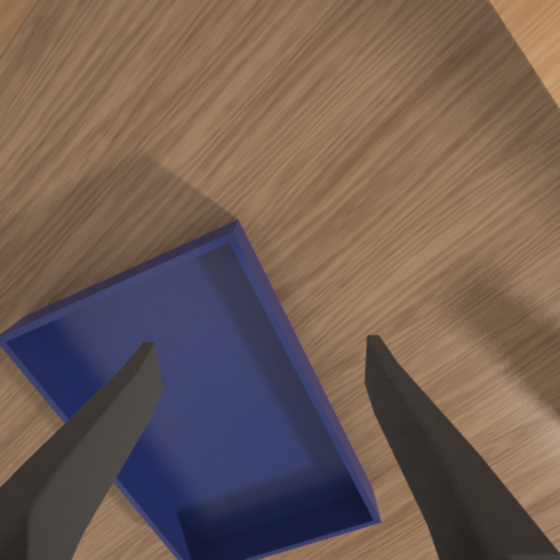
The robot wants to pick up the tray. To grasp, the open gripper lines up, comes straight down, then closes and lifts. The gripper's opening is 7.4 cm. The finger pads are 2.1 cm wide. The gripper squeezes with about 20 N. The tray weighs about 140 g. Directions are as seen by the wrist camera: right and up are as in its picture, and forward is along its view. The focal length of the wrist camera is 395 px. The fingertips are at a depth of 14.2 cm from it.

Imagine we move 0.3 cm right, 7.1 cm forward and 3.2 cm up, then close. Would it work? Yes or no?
Yes

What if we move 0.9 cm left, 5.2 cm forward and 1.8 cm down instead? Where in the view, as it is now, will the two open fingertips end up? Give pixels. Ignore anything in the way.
(173, 379) and (324, 375)

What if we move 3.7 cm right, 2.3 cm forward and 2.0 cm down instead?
(264, 401) and (443, 396)

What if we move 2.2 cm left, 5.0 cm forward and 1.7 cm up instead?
(145, 308) and (297, 303)
